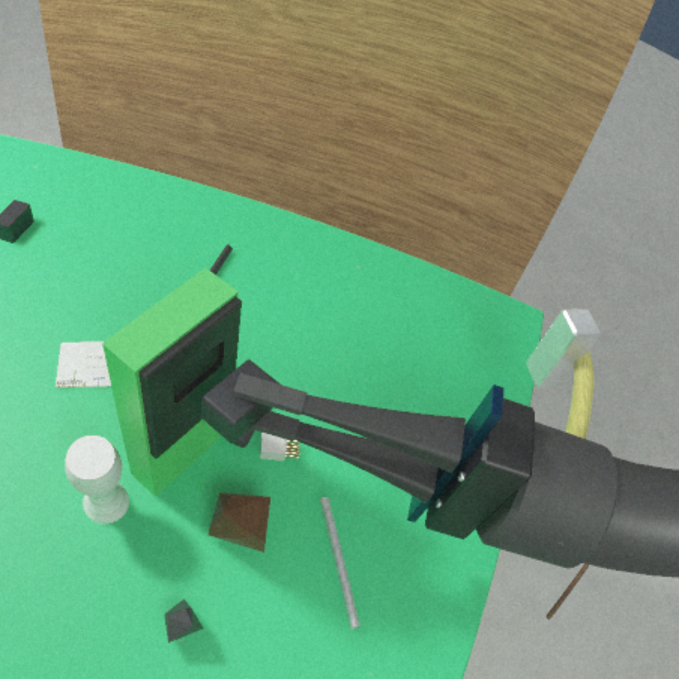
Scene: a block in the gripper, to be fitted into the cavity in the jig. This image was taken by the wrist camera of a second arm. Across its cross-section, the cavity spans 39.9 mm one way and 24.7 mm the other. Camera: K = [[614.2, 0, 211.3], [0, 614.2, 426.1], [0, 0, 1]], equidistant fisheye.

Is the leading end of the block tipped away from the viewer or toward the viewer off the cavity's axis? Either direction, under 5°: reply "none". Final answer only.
none

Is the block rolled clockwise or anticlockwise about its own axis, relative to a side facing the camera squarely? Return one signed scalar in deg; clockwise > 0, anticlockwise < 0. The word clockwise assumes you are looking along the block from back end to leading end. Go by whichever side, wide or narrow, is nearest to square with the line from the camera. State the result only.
27

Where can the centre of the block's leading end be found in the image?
(224, 388)

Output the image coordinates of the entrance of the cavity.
(199, 372)

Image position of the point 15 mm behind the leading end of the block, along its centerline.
(245, 404)

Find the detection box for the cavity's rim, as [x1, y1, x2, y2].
[173, 339, 224, 405]

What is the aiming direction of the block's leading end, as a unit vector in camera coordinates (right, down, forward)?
[-0.71, -0.62, 0.34]

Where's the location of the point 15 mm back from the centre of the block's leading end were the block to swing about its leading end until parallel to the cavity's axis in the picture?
(245, 404)

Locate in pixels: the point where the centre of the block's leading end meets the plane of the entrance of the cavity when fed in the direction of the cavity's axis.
(199, 367)
